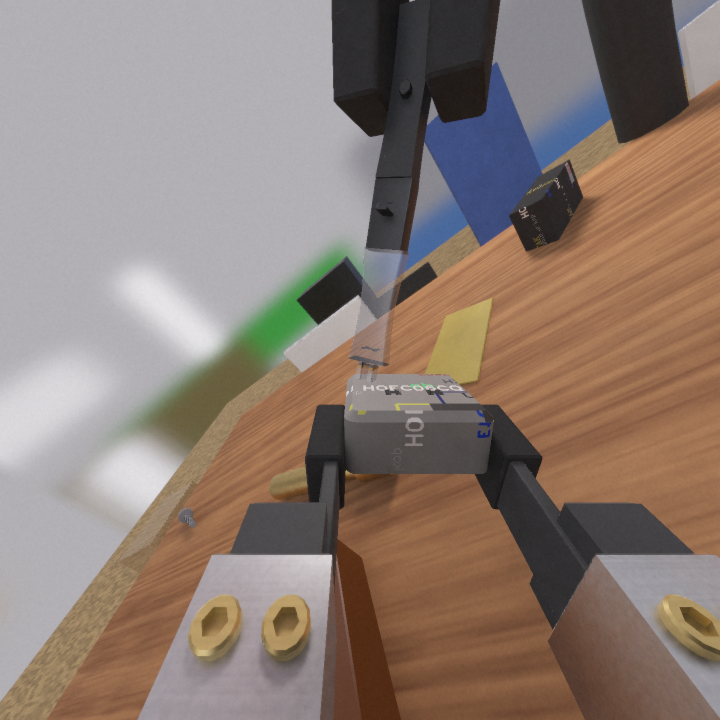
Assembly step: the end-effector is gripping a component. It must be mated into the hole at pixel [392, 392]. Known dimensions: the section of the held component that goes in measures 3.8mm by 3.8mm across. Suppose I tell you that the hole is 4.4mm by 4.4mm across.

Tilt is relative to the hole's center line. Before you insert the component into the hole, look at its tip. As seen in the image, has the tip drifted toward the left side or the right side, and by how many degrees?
The left side, 8 degrees
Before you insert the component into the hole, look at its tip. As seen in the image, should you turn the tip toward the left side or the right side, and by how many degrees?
The right side, 8 degrees
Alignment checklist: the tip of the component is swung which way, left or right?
left
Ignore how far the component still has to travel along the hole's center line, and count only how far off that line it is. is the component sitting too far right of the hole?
no
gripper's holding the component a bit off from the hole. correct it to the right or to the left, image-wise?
to the right
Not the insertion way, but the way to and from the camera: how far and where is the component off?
11 mm too close to the camera
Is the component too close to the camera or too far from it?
Too close
